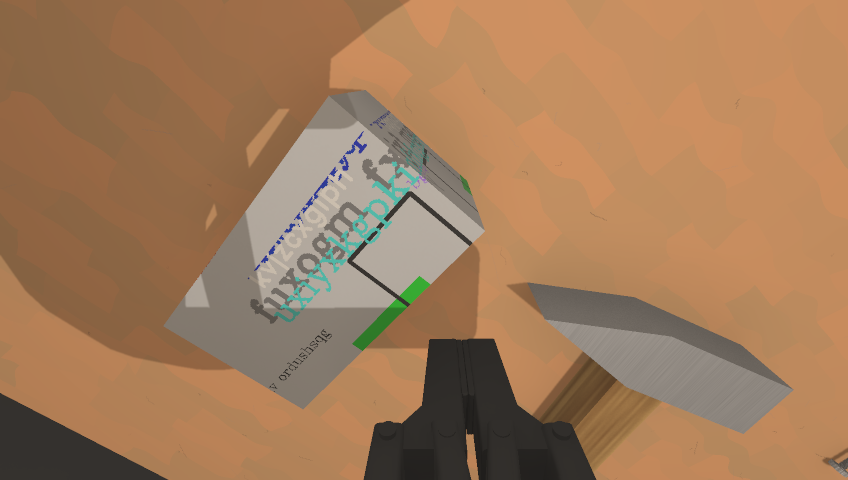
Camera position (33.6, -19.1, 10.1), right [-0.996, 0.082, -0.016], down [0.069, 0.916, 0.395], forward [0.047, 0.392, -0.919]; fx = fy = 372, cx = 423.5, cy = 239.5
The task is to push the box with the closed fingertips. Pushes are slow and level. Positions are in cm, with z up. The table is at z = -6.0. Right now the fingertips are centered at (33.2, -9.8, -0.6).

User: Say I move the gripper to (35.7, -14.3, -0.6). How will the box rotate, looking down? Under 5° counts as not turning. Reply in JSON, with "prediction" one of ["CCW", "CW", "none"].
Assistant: {"prediction": "CCW"}
